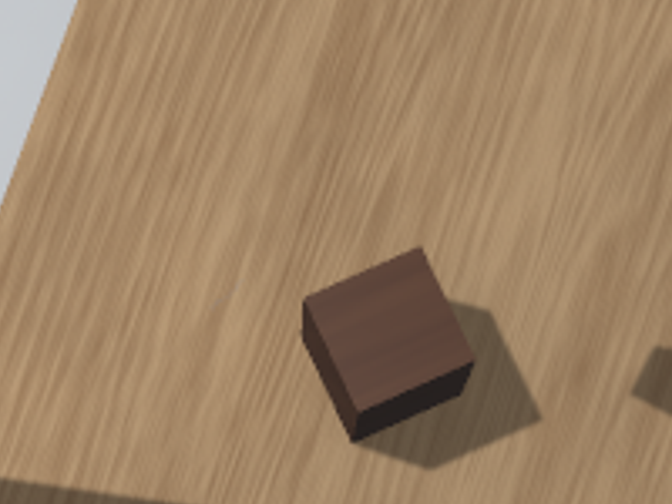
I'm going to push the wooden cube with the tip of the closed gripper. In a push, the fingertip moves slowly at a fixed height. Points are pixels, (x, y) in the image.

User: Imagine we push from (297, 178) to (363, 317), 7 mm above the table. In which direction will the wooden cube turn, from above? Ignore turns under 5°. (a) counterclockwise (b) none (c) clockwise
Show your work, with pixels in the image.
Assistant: In the image, it goes mostly down.
The center of mass is at (385, 348). Projected to the push's height, it's at (382, 357).
The push's line passes through the center of mass.
Pushing down, through the center of mass, slides it with almost no turn.
Answer: b
